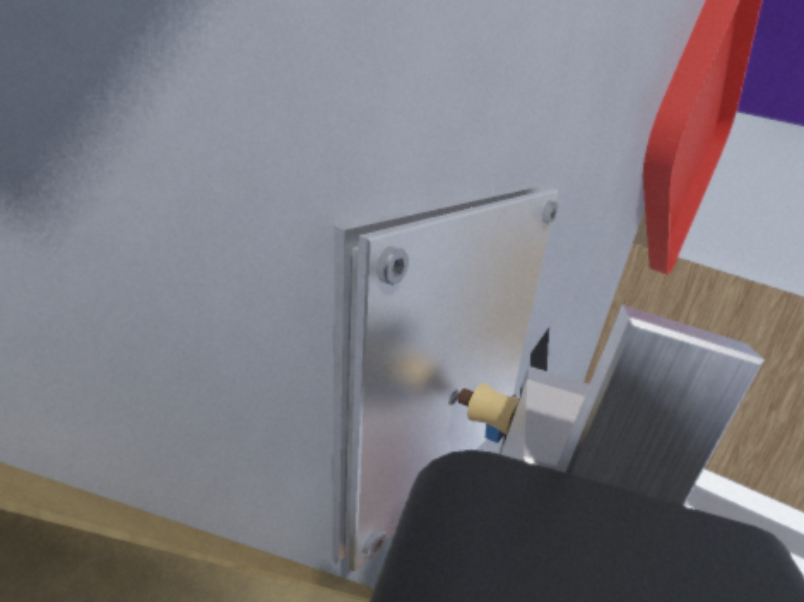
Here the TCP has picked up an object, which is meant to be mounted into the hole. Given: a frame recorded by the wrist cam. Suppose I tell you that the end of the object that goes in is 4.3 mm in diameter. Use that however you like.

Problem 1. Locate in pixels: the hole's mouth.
(453, 397)

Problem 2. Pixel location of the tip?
(461, 395)

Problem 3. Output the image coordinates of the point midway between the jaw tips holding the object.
(544, 417)

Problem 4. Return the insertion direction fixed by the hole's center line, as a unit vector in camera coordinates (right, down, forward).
[-0.88, -0.37, 0.31]

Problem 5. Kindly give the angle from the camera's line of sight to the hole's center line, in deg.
67

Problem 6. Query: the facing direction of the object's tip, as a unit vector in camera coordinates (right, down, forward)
[-0.88, -0.32, 0.34]

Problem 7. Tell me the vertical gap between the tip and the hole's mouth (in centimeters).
0.2

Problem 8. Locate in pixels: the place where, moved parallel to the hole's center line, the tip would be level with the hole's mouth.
(454, 392)

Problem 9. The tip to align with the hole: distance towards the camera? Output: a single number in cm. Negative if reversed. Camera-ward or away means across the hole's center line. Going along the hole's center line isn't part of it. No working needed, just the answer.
-0.1

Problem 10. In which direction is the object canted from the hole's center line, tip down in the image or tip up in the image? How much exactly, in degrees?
3° down
